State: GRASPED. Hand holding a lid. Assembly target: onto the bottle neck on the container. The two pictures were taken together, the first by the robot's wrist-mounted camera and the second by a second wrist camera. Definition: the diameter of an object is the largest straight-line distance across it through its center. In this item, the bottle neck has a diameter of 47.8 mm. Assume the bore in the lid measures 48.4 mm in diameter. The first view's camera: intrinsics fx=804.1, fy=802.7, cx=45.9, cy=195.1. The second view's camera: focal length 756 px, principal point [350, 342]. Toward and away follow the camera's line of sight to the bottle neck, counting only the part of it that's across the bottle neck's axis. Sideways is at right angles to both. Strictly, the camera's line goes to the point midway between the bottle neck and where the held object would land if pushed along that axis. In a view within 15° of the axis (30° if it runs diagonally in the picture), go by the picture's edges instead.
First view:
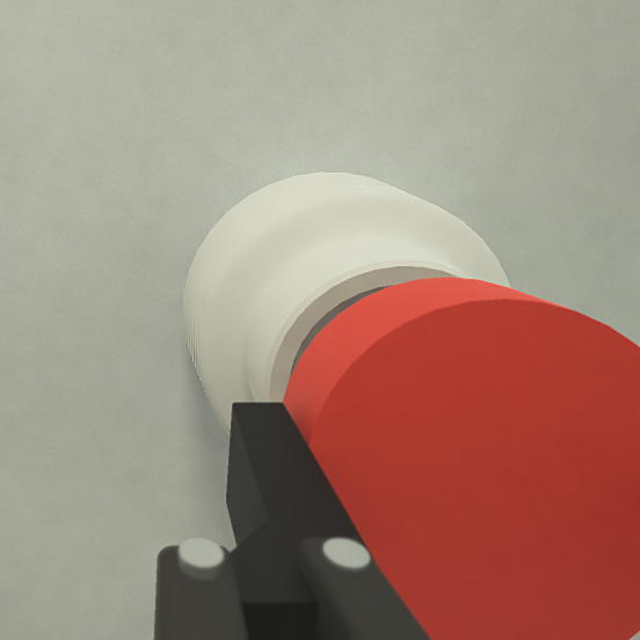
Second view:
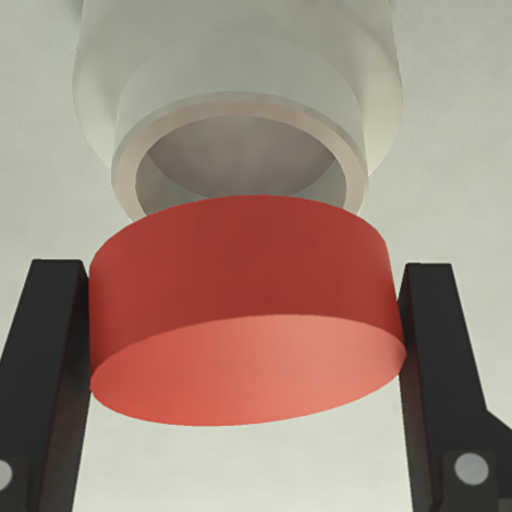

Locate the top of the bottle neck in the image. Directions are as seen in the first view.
[397, 388]
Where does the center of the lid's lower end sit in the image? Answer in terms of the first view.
[445, 438]
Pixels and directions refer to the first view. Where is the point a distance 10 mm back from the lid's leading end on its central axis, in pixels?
[471, 462]
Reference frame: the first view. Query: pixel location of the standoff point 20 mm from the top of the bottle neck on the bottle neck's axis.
[448, 442]
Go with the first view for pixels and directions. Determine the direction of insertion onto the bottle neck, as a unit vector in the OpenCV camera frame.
[0.03, -0.19, 0.98]
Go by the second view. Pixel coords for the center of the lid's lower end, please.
[243, 276]
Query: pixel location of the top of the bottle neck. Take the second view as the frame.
[243, 194]
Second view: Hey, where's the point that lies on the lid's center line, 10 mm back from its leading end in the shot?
[248, 328]
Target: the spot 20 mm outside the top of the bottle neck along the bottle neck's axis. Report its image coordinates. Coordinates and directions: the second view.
[243, 282]
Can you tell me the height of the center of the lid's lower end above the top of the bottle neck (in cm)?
1.88
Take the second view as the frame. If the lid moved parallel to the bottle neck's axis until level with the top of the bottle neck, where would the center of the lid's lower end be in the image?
[243, 194]
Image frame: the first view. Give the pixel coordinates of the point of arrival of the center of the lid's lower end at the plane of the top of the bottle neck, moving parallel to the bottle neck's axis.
[397, 388]
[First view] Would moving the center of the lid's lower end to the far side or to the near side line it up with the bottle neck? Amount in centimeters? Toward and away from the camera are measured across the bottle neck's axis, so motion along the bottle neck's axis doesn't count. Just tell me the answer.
0.00 cm
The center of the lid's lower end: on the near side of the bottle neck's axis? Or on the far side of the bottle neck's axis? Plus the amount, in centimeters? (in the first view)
0.00 cm
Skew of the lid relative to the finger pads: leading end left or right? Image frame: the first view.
right
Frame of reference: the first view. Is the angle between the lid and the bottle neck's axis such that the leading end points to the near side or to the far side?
far side
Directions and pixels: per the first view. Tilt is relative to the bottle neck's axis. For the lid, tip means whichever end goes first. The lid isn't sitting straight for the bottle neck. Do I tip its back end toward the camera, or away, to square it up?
Away
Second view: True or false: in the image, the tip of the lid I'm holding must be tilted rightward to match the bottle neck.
True
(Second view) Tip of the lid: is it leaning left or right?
Left.
